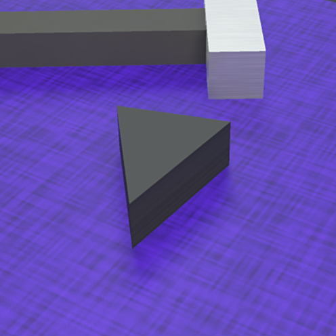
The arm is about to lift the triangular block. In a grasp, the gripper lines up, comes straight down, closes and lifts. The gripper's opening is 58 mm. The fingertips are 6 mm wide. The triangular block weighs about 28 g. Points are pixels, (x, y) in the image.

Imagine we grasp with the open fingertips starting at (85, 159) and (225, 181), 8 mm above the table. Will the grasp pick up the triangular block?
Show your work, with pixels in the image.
Way in: clear.
The fingers overlap it by 14 mm from their tips.
Width at the pads: 32 mm
Once gripped, the pads press on it about 20° from head-on.
Weight: about 28 g
Center of mass: (160, 163), 1 mm horizontally from the middle of where it's gripped
The pads can hold that.
Answer: Yes.
